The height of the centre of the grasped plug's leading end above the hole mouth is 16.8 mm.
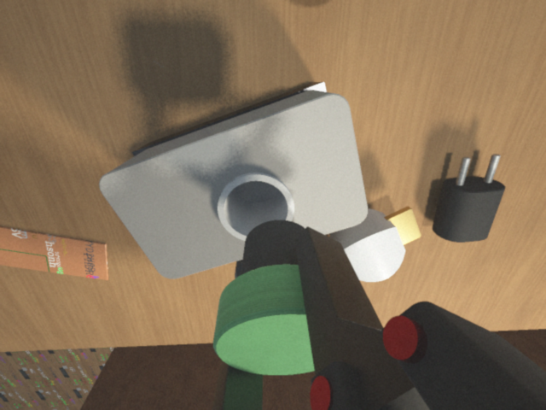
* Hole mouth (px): [256, 210]
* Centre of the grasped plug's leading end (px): [278, 245]
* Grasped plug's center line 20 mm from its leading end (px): [281, 290]
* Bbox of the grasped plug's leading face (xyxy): [244, 219, 311, 266]
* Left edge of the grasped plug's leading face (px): [244, 246]
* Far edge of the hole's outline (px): [257, 237]
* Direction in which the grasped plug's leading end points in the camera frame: [-0.03, -0.61, 0.79]
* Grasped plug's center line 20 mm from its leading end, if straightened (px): [282, 282]
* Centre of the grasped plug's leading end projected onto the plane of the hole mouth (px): [276, 223]

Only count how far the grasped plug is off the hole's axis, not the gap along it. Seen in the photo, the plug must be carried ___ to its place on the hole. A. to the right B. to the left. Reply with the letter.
B

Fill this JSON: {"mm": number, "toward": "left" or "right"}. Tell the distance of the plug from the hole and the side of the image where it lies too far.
{"mm": 8.6, "toward": "right"}

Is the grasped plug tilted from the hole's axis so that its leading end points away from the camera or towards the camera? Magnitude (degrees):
11° towards

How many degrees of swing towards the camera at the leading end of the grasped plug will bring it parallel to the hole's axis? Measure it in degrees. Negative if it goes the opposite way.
-11

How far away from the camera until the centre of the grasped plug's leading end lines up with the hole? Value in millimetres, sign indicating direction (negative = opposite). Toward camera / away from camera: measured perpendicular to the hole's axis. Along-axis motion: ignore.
-6.7

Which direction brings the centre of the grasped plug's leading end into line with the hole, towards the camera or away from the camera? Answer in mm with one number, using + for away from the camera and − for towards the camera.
-6.7
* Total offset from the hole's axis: 10.9 mm
